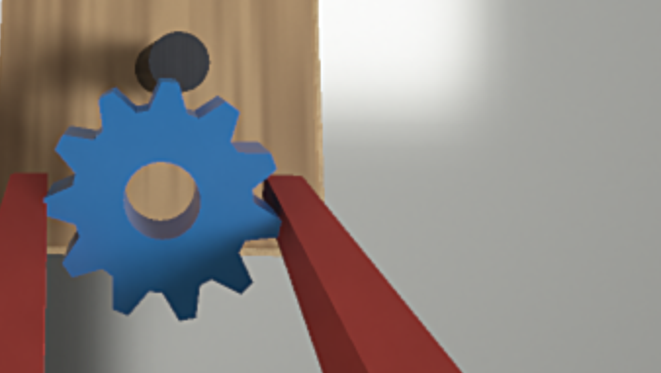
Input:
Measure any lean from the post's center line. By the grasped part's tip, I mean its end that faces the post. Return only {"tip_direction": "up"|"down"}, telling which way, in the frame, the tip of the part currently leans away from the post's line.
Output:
{"tip_direction": "up"}
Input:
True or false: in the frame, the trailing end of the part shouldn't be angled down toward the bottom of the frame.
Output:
True
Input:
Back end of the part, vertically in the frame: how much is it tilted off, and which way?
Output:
4°, down
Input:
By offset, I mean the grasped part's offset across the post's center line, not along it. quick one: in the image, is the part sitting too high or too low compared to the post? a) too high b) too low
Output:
b
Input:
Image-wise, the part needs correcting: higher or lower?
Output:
Higher
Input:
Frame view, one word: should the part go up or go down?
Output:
up
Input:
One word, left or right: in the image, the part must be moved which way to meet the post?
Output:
right
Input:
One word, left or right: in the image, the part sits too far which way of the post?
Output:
left
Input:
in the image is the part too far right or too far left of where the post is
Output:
too far left
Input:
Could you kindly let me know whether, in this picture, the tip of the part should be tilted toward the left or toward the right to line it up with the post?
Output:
The tip should be tilted toward the left.
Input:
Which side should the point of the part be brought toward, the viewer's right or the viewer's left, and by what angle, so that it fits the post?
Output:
The viewer's left, 5°
